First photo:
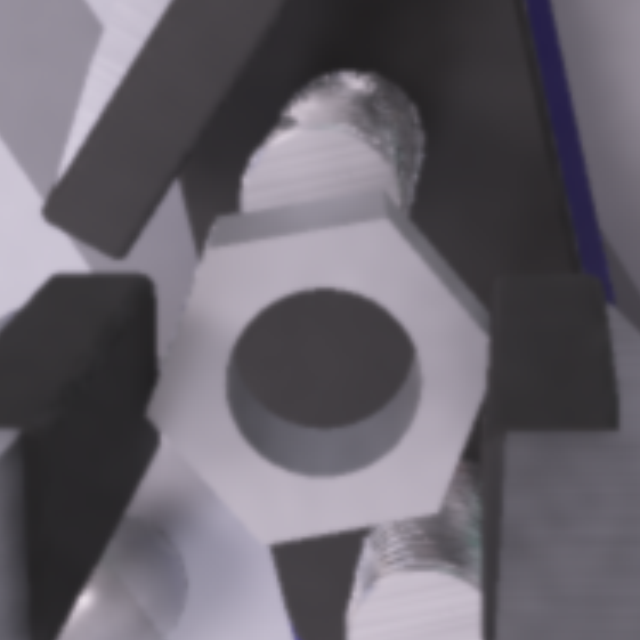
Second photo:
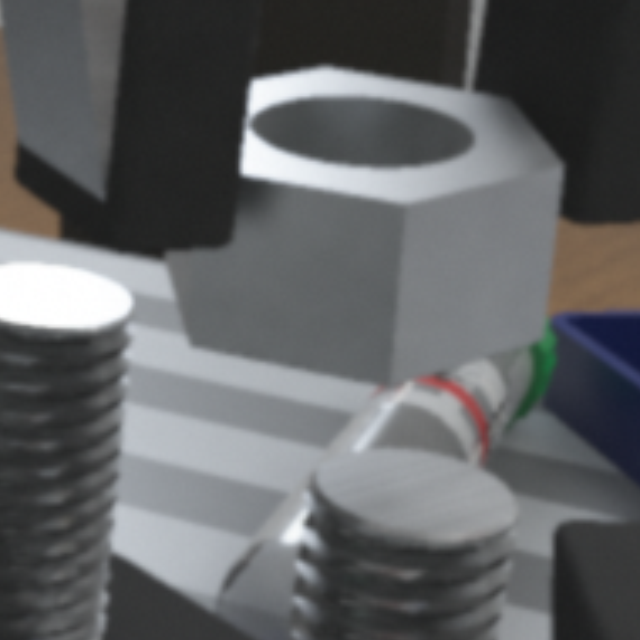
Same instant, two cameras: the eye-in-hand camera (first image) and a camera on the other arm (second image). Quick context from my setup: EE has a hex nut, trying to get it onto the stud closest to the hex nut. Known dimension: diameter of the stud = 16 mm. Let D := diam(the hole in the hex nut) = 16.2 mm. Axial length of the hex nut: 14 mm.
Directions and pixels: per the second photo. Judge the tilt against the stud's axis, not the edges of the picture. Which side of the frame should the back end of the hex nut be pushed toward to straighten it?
Right
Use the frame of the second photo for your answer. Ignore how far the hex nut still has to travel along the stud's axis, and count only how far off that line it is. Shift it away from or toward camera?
Toward
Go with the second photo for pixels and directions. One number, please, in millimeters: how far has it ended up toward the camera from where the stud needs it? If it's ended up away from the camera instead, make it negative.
-7.4 mm
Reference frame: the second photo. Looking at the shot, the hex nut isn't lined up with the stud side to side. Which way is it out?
Left
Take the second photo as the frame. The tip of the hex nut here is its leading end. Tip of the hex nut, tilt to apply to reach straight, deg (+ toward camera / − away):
4°
